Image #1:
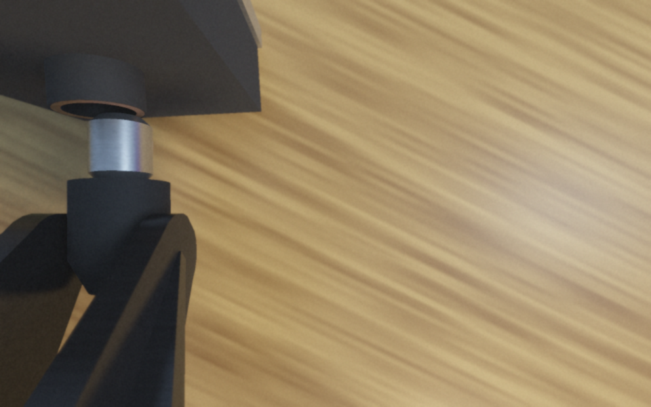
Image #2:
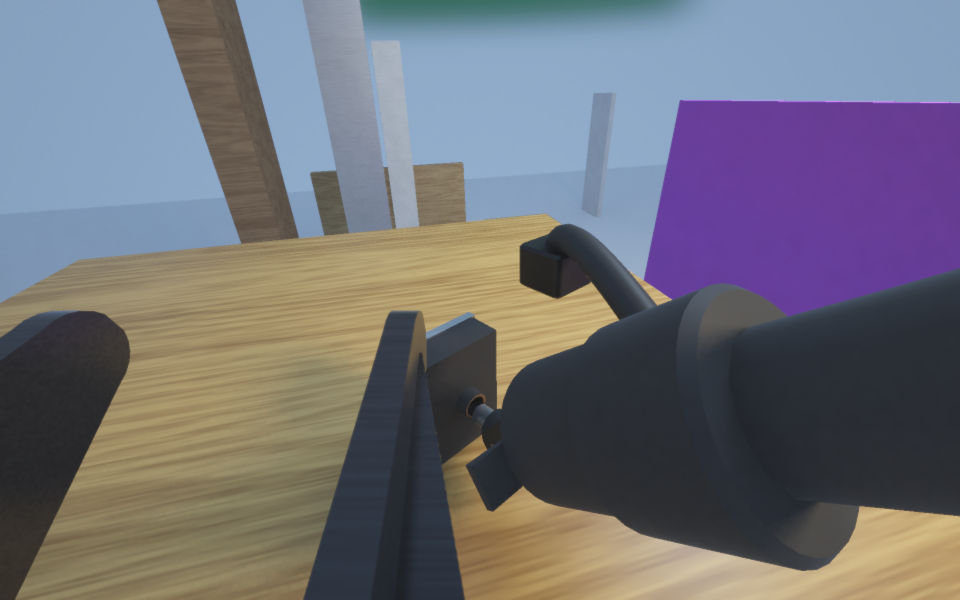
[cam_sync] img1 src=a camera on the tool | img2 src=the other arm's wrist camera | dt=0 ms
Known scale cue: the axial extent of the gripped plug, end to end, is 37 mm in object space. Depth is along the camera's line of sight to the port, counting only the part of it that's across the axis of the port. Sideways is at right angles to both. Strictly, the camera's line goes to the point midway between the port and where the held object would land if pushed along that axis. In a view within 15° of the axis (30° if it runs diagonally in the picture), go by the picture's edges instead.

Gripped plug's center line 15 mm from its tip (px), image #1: (122, 187)
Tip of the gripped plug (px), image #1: (121, 118)

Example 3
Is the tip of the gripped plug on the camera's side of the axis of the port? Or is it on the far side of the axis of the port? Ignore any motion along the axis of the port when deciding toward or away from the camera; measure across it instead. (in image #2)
Far side

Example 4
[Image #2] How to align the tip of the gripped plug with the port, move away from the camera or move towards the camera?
Towards

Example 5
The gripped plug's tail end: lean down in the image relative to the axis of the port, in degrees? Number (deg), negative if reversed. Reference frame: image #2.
-1
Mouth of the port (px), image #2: (475, 406)
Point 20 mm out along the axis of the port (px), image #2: (499, 424)
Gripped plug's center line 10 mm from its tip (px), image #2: (489, 420)
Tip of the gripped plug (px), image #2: (477, 411)
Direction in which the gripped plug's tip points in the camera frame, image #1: [-0.03, -1.00, 0.04]
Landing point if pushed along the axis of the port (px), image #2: (477, 411)
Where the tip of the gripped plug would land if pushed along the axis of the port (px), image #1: (121, 116)
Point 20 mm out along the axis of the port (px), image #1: (107, 209)

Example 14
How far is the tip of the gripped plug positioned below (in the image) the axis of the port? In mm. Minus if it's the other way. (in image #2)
1.9

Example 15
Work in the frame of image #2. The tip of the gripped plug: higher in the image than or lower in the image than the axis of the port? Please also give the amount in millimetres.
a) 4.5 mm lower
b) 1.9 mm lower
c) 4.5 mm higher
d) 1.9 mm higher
b

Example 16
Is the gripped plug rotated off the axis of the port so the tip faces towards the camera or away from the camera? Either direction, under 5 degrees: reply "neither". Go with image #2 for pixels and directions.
neither

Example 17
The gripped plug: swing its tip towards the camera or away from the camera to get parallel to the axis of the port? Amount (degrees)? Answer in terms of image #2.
4 degrees towards
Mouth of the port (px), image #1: (100, 111)

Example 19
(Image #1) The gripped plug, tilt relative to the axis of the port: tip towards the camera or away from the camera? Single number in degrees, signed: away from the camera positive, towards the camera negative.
2

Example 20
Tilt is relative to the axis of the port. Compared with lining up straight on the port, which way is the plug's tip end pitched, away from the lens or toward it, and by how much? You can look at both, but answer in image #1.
Away from the lens, 2°

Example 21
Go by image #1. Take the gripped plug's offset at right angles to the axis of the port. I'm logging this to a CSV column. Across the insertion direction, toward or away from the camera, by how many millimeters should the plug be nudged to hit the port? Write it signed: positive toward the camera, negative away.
3.8
